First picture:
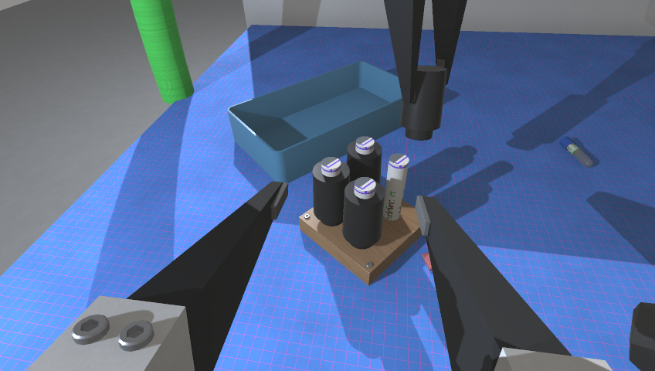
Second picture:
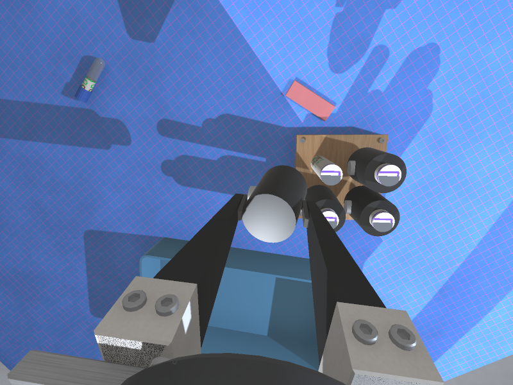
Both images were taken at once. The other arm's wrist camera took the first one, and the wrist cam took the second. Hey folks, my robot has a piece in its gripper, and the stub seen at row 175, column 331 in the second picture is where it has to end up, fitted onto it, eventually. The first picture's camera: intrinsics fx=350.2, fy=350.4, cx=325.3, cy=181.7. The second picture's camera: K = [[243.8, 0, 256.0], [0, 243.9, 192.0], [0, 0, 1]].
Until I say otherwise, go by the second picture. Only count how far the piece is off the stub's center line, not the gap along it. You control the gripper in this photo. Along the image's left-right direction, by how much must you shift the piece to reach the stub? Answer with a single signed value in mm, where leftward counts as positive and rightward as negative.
-33.5 mm
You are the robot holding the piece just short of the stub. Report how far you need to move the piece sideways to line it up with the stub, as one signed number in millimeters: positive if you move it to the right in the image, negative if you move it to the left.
+33.5 mm
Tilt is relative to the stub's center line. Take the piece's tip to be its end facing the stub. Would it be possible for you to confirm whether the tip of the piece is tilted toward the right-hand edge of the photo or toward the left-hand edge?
It is tilted toward the right-hand edge.
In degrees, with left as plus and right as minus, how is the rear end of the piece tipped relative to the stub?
+11°
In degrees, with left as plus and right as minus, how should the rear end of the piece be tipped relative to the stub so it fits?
-11°
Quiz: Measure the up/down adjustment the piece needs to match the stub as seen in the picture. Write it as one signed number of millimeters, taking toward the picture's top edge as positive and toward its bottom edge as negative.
+5.6 mm
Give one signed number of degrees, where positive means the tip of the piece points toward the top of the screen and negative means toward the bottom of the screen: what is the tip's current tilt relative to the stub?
9
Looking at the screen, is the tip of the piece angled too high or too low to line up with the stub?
Too high
